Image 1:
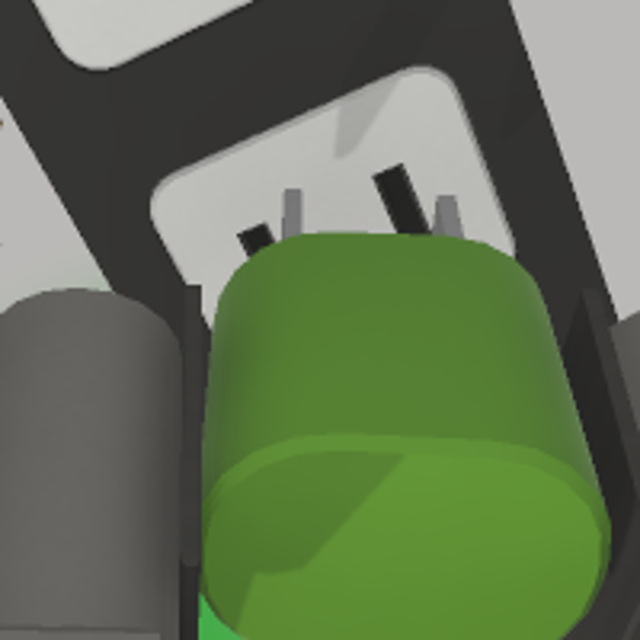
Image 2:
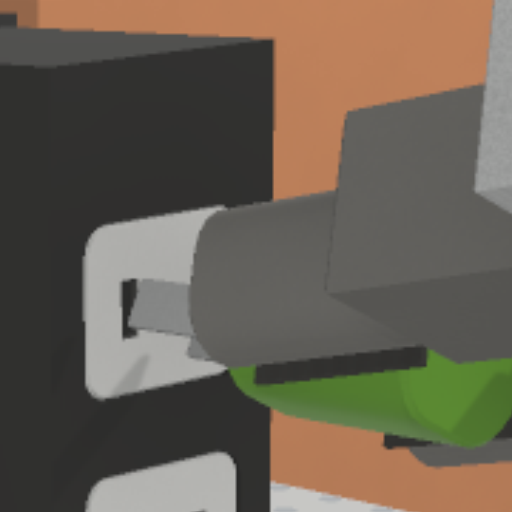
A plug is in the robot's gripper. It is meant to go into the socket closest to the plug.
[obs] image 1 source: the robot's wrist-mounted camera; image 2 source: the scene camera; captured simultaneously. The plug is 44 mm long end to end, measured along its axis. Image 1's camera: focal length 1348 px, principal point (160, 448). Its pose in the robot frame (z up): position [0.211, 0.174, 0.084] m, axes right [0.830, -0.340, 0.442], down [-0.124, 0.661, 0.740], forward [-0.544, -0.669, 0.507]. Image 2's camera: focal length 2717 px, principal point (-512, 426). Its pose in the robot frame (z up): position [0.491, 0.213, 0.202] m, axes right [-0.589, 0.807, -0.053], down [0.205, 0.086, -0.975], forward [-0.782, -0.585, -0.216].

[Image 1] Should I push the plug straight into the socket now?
No. Swing the plug's tail end 3° right, pivoting on its tip. Twist it 26° counterclockwise, as seen from its tail end. Move the plug 2.8 mm left and 1.9 mm away from the camera. Then push it straight in.
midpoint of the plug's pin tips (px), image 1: (365, 224)
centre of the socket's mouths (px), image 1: (334, 235)
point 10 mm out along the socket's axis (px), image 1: (344, 289)
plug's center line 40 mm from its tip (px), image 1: (394, 522)
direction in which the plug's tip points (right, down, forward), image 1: [0.08, -0.59, 0.80]
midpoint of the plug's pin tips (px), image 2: (165, 318)
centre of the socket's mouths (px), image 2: (164, 302)
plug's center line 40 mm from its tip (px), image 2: (438, 358)
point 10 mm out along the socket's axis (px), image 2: (224, 311)
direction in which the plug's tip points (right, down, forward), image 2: [-0.59, -0.15, 0.79]
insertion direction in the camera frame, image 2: [-0.54, -0.15, 0.82]
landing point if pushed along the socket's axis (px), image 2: (147, 315)
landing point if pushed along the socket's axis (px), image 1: (362, 208)
